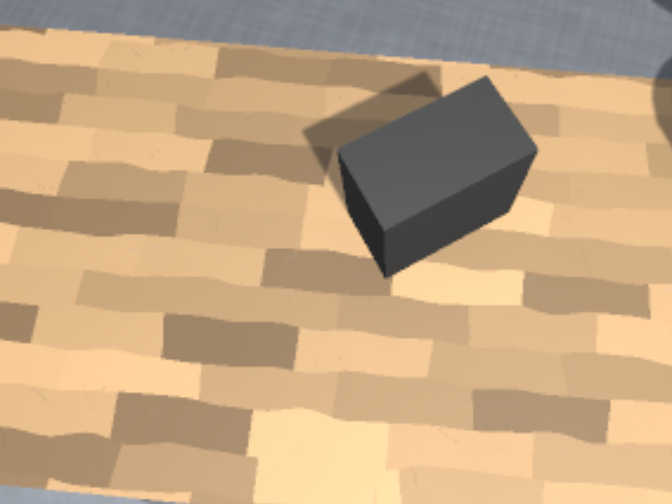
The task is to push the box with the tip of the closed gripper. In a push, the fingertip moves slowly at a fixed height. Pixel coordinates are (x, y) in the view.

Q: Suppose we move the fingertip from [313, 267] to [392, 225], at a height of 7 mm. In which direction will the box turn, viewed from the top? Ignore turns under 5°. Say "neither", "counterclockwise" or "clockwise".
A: neither
